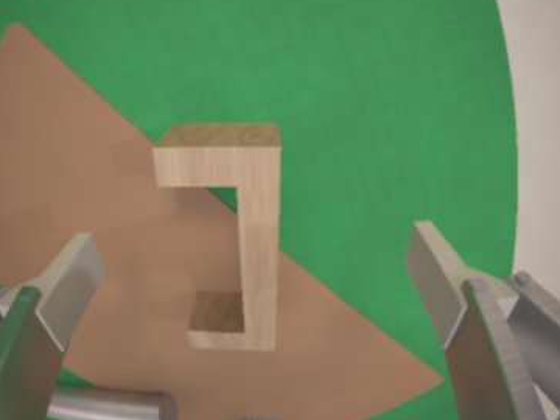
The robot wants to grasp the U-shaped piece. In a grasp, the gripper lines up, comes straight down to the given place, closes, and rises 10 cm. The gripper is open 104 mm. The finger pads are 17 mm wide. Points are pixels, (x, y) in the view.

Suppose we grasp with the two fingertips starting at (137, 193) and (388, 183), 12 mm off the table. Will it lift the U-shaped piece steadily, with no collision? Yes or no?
Yes
